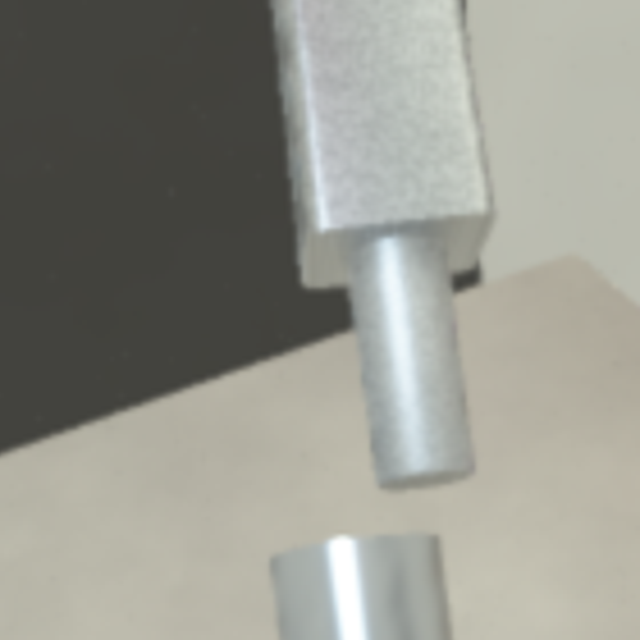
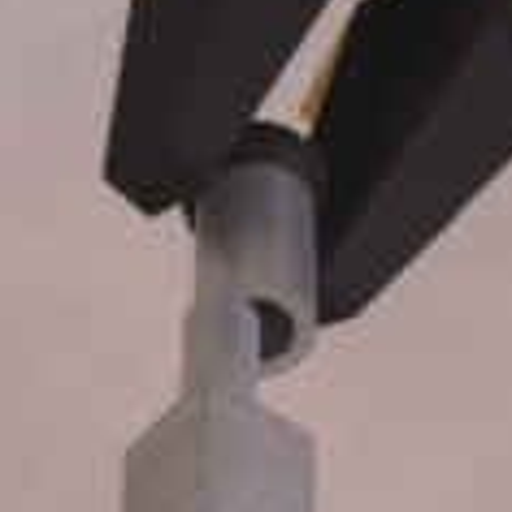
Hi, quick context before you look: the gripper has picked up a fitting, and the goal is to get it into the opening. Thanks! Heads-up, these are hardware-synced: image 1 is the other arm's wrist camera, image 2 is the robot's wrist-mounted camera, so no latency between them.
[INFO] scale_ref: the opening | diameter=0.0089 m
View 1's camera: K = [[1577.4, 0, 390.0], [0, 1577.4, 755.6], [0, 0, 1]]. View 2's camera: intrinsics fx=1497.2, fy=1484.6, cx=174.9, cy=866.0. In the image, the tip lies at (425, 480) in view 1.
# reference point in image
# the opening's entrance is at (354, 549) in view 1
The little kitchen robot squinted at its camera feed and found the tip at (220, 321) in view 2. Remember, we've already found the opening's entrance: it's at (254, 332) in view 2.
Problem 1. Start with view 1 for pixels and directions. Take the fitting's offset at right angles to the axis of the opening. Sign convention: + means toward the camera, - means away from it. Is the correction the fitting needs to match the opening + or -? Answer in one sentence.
The correction is -.

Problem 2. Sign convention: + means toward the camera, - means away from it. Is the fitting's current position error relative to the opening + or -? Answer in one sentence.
The error is +.

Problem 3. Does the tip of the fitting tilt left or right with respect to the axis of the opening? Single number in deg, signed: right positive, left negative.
0

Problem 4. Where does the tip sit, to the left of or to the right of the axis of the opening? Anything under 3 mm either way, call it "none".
right

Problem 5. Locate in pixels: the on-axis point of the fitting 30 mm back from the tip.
(374, 93)

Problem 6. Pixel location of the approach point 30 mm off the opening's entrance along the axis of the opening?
(304, 166)

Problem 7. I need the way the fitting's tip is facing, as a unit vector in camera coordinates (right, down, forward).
[0.13, 0.99, 0.01]

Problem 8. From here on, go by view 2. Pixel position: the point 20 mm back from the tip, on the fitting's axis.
(218, 467)

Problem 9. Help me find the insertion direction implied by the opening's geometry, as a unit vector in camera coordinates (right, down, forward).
[0.03, -0.88, 0.47]

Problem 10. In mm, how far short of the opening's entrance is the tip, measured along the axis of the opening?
4 mm

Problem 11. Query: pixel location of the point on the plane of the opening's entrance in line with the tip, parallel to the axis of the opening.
(221, 292)

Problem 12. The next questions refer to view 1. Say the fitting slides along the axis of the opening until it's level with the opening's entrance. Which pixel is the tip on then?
(433, 536)

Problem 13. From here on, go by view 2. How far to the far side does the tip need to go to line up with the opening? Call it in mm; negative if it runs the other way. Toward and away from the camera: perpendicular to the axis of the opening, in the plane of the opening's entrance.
+5

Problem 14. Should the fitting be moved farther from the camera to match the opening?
Yes
